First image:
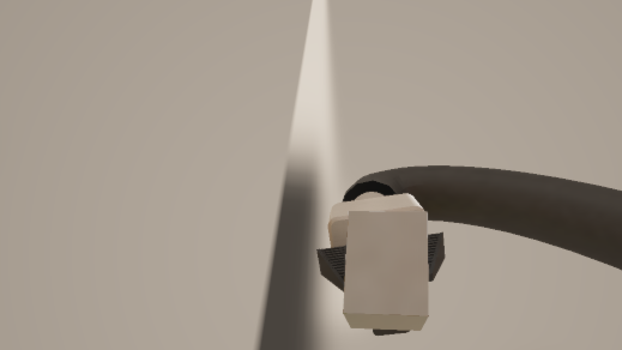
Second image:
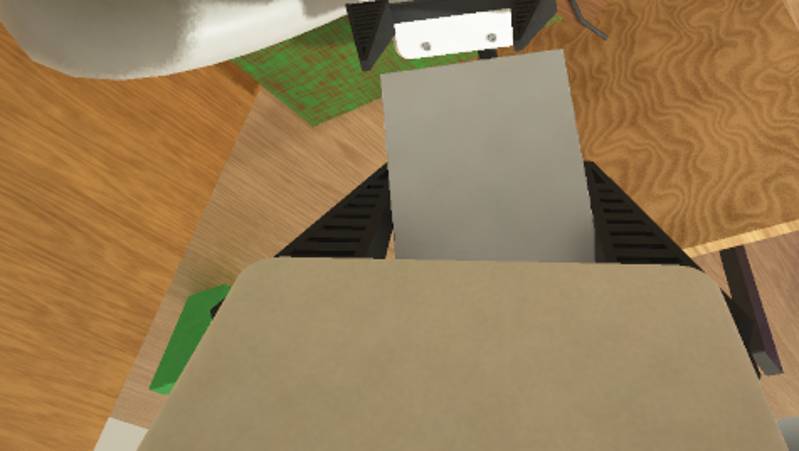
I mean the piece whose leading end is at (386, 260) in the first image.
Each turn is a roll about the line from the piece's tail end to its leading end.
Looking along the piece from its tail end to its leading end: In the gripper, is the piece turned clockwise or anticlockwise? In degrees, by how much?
9.3° anticlockwise
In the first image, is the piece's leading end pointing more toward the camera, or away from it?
Toward
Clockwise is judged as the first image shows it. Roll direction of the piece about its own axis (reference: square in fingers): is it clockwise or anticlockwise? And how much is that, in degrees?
9.3° clockwise
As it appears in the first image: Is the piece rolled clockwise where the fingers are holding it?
Yes
